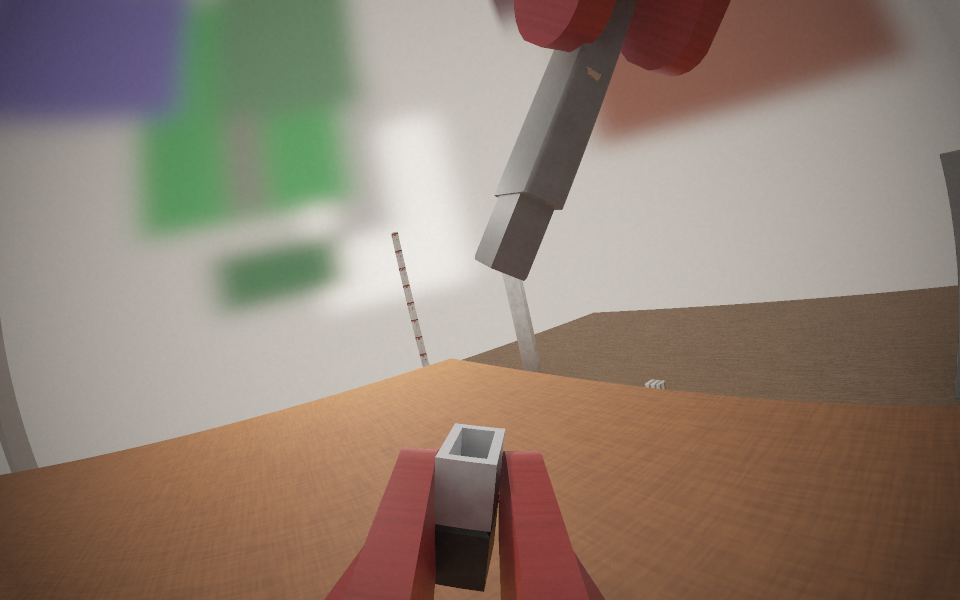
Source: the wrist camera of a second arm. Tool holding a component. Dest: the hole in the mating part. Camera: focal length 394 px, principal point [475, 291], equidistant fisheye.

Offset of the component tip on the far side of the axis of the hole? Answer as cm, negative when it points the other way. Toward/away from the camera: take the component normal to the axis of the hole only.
0.09
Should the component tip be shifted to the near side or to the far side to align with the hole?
Near side
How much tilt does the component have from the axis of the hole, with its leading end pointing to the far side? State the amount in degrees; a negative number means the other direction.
3
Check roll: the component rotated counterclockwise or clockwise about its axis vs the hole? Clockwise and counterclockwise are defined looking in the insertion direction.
Counterclockwise
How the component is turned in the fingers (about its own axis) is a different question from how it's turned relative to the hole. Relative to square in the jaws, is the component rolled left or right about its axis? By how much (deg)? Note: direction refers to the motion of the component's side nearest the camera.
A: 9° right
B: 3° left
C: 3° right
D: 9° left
D
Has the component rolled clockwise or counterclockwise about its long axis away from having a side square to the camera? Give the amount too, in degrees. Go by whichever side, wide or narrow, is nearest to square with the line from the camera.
Counterclockwise, 18°
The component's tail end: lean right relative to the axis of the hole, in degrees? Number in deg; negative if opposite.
18
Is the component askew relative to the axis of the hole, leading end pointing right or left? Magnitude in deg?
Left, 18°
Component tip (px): [497, 269]
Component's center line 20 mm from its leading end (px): [551, 133]
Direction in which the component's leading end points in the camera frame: [-0.37, 0.92, 0.11]
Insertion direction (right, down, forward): [-0.06, 1.00, 0.04]
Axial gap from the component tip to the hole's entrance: 2.40 cm
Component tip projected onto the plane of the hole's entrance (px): [485, 440]
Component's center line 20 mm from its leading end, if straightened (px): [505, 125]
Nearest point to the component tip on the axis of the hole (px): [484, 268]
